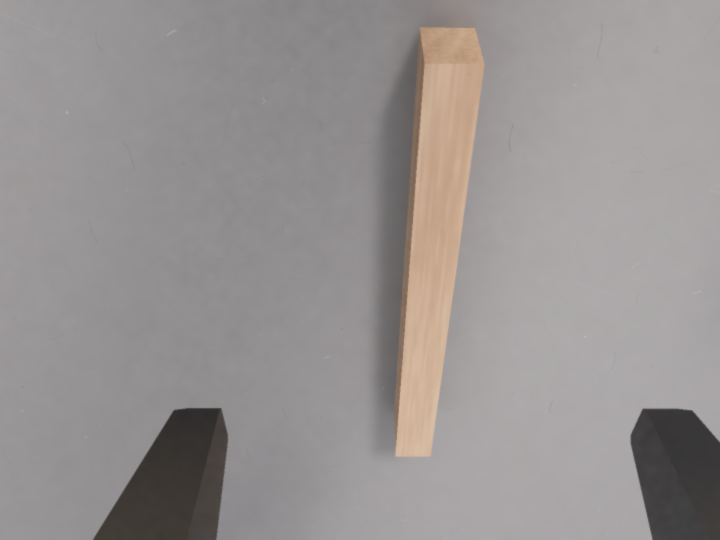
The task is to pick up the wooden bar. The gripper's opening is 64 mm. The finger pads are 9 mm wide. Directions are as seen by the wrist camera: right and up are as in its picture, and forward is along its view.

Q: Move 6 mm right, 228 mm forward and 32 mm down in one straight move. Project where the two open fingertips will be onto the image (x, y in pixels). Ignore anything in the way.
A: (328, 384) and (461, 384)

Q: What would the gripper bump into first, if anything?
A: Nothing

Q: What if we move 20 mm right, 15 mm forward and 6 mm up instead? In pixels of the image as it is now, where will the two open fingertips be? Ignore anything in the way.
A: (355, 370) and (718, 370)
